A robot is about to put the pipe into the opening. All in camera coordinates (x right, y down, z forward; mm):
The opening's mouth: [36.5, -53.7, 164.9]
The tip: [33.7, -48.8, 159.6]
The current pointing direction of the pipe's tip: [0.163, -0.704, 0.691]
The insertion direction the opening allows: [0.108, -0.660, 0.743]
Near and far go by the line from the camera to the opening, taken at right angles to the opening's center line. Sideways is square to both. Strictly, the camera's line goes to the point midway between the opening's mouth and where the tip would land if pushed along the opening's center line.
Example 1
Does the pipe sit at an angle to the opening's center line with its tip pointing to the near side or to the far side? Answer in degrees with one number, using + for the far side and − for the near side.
-3.0
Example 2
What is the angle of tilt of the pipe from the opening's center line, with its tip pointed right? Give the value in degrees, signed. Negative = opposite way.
4.1
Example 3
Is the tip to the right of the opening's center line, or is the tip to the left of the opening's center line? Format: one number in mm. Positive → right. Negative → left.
-1.9
